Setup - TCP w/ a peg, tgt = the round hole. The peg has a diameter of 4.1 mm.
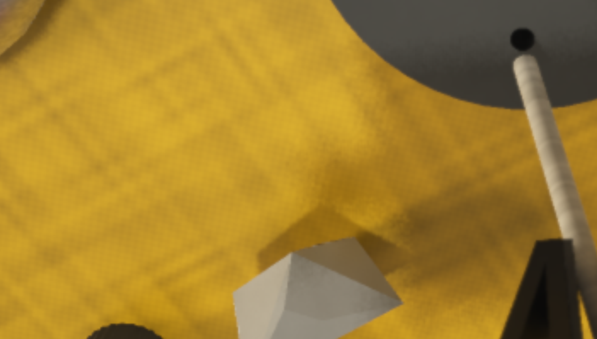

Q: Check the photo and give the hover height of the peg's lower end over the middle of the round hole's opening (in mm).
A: 10.0

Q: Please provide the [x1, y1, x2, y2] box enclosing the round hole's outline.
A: [509, 27, 535, 51]

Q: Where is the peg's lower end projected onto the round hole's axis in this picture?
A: [523, 61]

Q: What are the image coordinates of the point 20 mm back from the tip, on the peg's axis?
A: [548, 142]

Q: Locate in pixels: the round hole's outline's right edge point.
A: [535, 38]

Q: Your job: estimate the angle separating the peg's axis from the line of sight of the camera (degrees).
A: 42

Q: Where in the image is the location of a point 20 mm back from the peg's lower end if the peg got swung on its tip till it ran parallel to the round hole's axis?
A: [526, 114]

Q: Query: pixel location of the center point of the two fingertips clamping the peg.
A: [595, 266]

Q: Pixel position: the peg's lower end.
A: [524, 63]

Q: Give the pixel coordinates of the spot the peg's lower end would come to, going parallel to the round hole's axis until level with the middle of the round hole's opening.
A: [523, 41]

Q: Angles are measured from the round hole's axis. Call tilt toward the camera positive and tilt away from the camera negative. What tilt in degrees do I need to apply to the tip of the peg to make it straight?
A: -17°

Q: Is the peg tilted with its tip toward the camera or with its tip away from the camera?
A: It's tilted 17° with its tip toward the camera.

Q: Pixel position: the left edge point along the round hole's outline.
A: [509, 39]

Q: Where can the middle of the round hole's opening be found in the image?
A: [522, 39]

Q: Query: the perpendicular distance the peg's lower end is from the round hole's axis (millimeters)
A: 0.5
